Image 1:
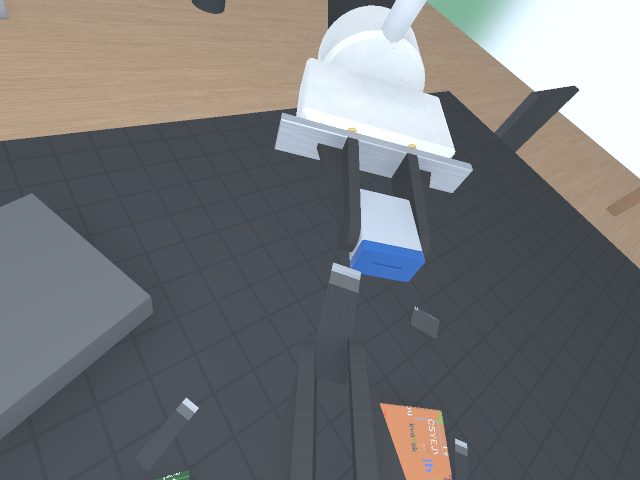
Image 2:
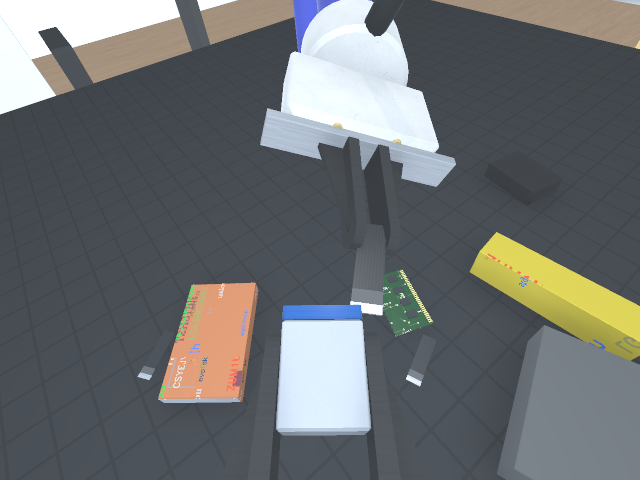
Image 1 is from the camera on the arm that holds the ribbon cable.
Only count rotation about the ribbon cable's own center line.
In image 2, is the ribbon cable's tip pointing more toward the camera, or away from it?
toward

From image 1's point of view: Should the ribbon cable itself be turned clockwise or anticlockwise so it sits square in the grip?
anticlockwise

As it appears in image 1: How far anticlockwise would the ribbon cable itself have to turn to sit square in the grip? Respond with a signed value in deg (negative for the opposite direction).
+19
